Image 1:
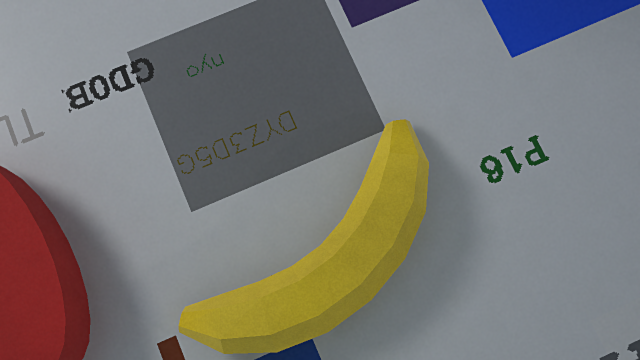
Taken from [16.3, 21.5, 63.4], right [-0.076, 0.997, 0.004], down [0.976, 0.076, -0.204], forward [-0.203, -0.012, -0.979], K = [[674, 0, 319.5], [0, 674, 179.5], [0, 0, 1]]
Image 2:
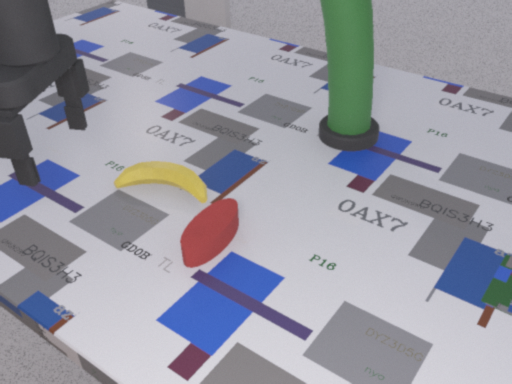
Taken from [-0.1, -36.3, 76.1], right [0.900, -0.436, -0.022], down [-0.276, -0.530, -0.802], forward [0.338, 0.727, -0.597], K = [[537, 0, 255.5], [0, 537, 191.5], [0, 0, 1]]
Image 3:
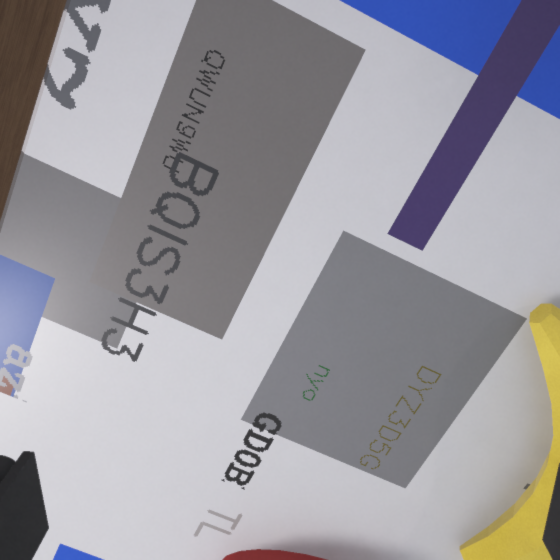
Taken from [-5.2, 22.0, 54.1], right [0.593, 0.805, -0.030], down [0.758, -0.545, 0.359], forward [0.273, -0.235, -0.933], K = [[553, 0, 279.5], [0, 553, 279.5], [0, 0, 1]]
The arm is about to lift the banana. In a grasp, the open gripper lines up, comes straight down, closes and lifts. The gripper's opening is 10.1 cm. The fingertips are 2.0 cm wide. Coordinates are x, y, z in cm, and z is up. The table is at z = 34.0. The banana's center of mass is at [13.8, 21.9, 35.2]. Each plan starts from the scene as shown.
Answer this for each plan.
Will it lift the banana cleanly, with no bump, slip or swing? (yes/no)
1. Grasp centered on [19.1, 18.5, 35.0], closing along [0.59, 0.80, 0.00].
no
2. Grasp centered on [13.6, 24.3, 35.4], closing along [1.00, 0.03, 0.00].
no
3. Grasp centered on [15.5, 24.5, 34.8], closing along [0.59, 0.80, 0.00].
yes
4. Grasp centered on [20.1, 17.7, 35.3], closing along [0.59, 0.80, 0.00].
no
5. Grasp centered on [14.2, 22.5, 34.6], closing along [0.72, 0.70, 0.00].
yes
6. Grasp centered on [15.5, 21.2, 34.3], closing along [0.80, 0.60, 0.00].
yes
